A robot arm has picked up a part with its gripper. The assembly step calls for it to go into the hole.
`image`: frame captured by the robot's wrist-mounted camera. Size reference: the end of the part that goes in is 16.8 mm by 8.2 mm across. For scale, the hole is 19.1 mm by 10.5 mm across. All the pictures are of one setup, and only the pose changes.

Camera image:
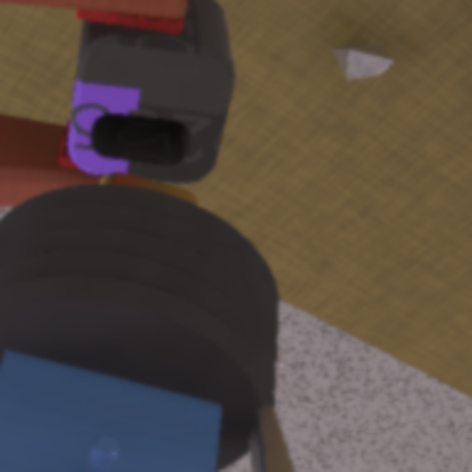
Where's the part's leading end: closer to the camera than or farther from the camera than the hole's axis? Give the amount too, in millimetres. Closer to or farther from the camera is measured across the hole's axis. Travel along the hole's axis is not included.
Closer, 6.6 mm

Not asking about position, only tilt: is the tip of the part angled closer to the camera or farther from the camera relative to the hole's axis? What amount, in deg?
Farther, 0.2 degrees

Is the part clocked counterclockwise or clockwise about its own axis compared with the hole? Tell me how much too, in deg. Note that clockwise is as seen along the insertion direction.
Clockwise, 5.0 degrees

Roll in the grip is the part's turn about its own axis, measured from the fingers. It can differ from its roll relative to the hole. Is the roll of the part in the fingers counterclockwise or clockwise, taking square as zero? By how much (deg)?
Clockwise, 11.2 degrees

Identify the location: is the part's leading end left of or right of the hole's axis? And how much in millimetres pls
Right, 1.4 mm
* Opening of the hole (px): [140, 139]
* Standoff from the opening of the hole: 29.3 mm

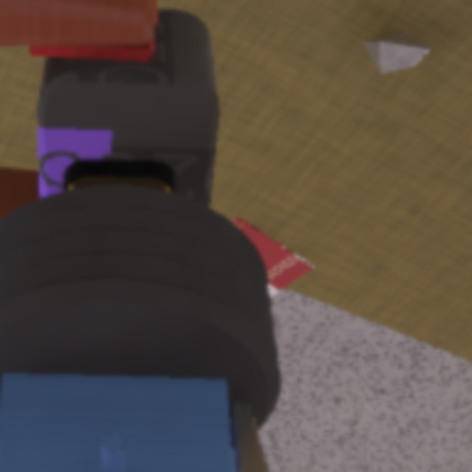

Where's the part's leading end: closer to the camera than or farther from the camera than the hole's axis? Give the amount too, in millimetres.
0.0 mm

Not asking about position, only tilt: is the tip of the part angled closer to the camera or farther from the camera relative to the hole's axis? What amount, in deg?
0.0 degrees

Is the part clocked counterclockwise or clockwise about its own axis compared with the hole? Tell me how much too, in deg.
0.0 degrees

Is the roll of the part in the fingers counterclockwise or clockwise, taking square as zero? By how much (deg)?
0.0 degrees

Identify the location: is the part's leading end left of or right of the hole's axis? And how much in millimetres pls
0.0 mm
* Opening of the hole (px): [120, 185]
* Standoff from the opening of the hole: 3.4 mm

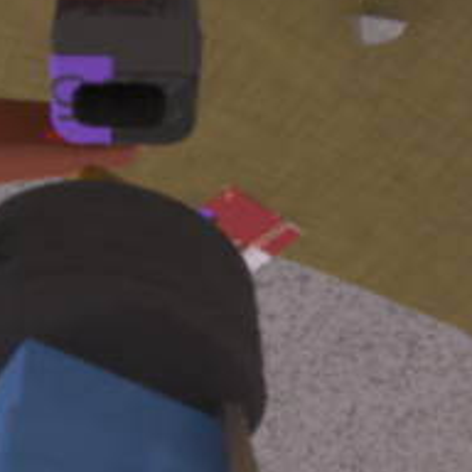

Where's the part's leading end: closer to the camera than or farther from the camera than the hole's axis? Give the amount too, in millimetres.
Closer, 5.0 mm

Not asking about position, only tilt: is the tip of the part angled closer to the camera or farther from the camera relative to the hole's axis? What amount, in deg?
0.0 degrees

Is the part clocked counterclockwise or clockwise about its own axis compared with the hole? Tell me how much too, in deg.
Clockwise, 29.4 degrees

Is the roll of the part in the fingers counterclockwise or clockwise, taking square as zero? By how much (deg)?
Clockwise, 29.4 degrees

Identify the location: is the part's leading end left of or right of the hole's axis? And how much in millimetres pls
Left, 0.2 mm
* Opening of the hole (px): [119, 105]
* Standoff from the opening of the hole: 39.1 mm

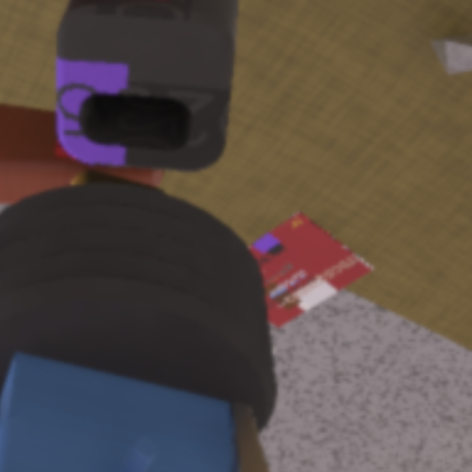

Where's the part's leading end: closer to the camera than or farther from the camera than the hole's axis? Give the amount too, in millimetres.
Farther, 7.7 mm

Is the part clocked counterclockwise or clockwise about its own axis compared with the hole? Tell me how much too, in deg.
Clockwise, 16.4 degrees

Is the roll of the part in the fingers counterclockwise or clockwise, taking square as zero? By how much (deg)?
Clockwise, 16.4 degrees
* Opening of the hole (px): [135, 121]
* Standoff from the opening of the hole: 11.8 mm

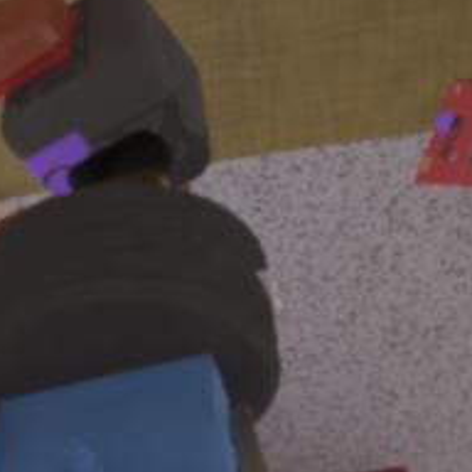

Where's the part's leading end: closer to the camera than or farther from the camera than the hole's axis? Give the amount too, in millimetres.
Closer, 2.2 mm

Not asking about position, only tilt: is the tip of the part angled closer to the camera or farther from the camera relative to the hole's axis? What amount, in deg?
Farther, 2.4 degrees

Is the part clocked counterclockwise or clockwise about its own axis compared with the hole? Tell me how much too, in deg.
Clockwise, 15.2 degrees

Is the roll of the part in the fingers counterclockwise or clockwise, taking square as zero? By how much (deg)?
Counterclockwise, 20.0 degrees

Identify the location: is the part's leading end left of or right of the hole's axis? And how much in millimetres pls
Left, 0.1 mm
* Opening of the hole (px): [120, 169]
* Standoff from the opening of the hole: 11.0 mm

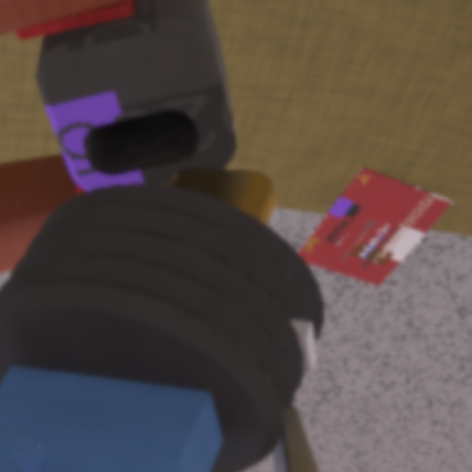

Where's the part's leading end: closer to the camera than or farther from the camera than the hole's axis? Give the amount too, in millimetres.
Farther, 2.1 mm

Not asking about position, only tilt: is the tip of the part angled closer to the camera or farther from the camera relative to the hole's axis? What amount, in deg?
Closer, 4.2 degrees

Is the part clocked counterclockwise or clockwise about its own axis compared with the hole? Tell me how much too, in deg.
Clockwise, 1.2 degrees

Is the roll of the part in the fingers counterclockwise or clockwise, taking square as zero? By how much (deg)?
Counterclockwise, 16.9 degrees

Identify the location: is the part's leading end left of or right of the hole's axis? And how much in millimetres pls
Right, 13.3 mm
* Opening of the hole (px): [141, 143]
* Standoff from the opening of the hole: 11.6 mm
